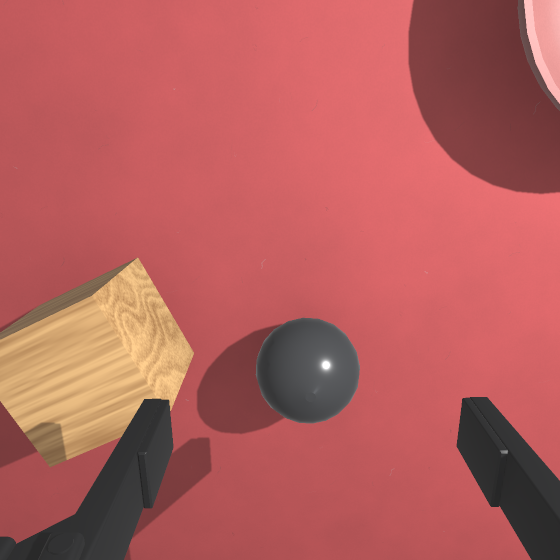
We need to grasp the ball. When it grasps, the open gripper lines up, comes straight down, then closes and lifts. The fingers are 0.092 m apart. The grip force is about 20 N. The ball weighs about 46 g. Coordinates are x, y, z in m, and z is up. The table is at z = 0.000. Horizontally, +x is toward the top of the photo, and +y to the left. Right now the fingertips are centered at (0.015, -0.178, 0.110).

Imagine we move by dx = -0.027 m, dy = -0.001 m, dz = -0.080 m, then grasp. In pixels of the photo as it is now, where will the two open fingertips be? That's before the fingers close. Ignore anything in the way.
(214, 375) and (396, 374)

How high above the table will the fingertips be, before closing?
0.029 m

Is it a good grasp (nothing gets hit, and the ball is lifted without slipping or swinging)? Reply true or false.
true

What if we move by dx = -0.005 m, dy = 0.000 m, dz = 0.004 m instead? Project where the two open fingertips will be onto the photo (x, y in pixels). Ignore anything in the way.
(169, 443) and (462, 442)

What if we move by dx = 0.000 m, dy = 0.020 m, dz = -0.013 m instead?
(123, 402) and (388, 400)
